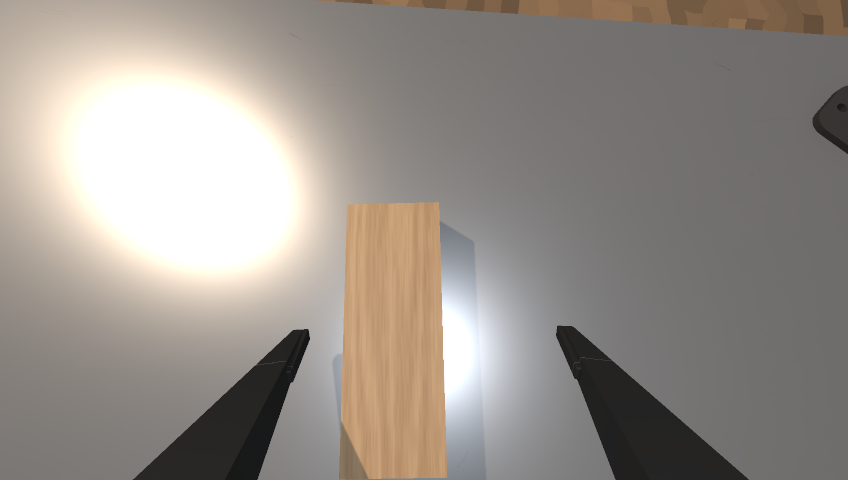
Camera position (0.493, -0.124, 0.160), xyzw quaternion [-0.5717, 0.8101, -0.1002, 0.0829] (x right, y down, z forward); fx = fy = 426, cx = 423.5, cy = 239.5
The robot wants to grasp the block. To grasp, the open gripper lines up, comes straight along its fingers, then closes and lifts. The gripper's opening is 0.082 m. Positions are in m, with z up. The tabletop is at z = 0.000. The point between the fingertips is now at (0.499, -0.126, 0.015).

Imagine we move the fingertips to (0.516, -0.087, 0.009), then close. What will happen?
A finger hits the block on the way in.
